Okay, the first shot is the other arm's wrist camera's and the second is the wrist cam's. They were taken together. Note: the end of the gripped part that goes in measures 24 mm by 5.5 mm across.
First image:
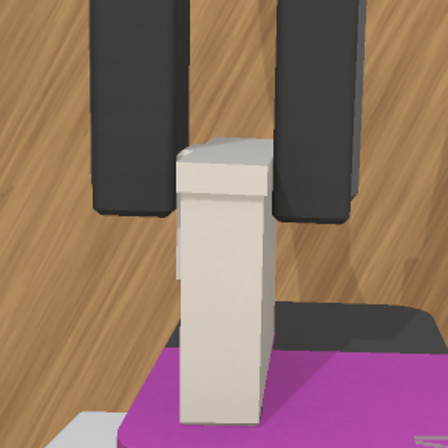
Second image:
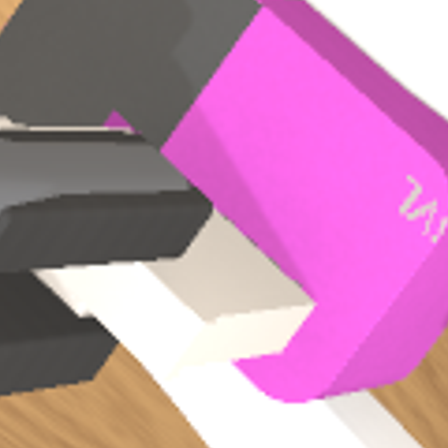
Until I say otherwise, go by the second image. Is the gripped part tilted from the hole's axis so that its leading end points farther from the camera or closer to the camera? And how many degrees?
0°

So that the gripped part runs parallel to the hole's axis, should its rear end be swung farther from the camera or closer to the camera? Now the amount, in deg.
0°

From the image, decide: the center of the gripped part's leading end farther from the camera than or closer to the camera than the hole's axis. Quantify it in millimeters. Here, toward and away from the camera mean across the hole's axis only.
closer, 1.9 mm

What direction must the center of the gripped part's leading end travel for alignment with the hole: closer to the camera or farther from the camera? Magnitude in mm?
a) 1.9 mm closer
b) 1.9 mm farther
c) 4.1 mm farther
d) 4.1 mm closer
b
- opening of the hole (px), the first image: [234, 369]
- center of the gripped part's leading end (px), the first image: [233, 375]
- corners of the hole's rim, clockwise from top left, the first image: [214, 331], [275, 333], [260, 419], [179, 417]
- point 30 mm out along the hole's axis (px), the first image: [240, 5]
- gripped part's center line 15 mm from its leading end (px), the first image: [236, 195]
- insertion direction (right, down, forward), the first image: [-0.05, 0.98, 0.20]
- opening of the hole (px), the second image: [188, 222]
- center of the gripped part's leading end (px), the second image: [206, 238]
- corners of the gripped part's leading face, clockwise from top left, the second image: [131, 128], [318, 303], [282, 351], [98, 176]
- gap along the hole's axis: 0.2 mm
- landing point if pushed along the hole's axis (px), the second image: [207, 238]
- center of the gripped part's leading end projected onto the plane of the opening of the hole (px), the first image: [233, 377]

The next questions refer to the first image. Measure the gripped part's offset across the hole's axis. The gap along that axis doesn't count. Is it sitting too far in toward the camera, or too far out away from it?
Too far in toward the camera

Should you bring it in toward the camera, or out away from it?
Out away from it
